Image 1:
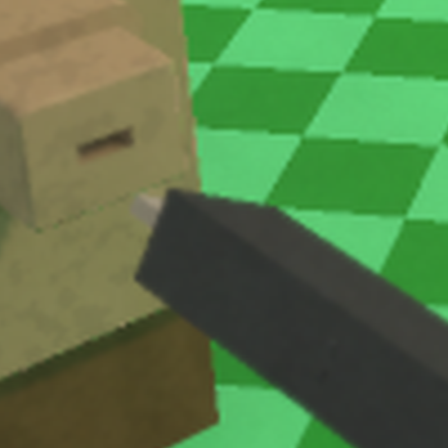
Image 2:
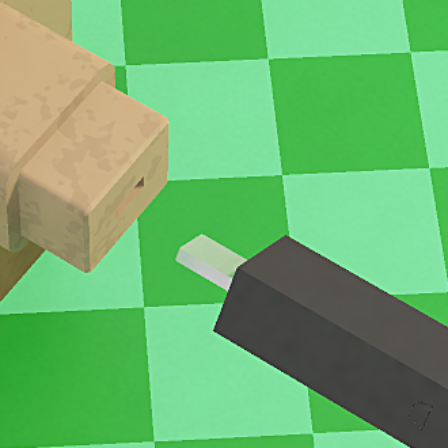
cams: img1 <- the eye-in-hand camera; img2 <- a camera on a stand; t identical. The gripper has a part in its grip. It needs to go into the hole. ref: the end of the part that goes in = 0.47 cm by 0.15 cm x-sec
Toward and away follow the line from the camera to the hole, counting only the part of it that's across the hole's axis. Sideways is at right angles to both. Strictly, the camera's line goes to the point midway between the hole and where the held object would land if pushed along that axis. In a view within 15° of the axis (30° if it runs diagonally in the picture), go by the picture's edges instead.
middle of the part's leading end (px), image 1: (155,206)
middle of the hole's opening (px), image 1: (105,145)
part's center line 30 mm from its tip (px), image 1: (381,366)
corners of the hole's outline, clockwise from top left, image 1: (76,146), (131,126), (133,145), (79,165)
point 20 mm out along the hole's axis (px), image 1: (242,240)
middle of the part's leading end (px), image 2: (188,246)
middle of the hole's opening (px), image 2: (129,197)
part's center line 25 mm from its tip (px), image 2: (401,370)
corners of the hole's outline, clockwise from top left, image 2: (143,176), (143,186), (115,219), (115,209)
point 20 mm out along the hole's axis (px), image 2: (296,294)
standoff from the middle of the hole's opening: 7 mm
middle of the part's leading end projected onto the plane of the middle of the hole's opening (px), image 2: (129,212)
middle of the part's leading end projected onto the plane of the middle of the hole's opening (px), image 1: (108,172)
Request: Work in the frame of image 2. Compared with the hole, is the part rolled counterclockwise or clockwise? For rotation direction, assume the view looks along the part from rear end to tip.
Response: clockwise
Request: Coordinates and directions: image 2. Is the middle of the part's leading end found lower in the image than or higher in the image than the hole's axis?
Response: lower
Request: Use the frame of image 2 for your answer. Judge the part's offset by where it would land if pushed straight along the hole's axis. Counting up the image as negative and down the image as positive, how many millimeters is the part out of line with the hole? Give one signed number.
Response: +1 mm
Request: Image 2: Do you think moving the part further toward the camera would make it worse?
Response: No
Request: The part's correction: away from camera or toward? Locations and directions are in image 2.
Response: Toward the camera.
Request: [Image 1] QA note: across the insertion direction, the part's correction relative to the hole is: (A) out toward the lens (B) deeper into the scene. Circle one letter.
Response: A
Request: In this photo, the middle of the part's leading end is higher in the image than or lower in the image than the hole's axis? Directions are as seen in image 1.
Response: lower
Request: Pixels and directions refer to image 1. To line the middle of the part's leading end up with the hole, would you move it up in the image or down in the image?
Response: up
